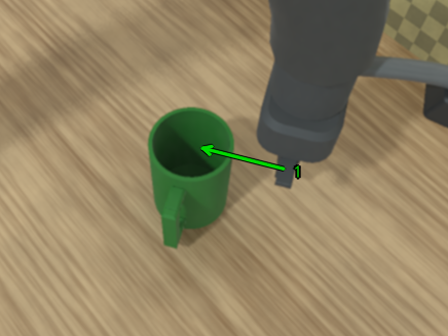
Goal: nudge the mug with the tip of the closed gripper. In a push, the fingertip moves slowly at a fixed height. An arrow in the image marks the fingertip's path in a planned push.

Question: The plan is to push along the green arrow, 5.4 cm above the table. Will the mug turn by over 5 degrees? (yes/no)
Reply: yes
